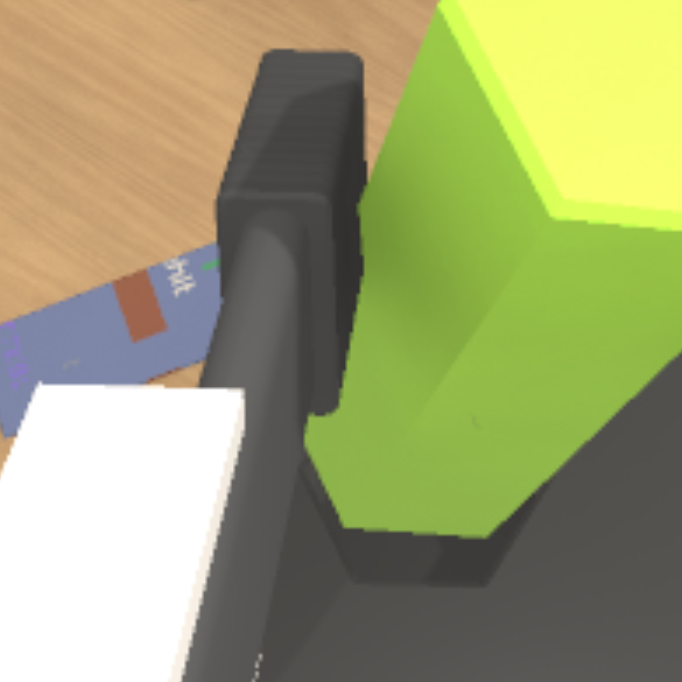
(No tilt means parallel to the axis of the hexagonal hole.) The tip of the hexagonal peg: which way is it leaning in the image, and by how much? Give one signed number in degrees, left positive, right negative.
12°
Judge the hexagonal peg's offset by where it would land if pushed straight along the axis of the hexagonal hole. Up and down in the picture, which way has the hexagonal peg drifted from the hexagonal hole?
Down
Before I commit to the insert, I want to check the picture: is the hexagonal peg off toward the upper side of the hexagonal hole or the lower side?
It's off toward the lower side in the picture.
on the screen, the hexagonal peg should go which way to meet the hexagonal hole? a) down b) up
b
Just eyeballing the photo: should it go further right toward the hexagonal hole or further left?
It should go further left.
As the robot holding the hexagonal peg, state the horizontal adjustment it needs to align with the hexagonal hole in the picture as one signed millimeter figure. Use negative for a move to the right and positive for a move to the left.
+2 mm
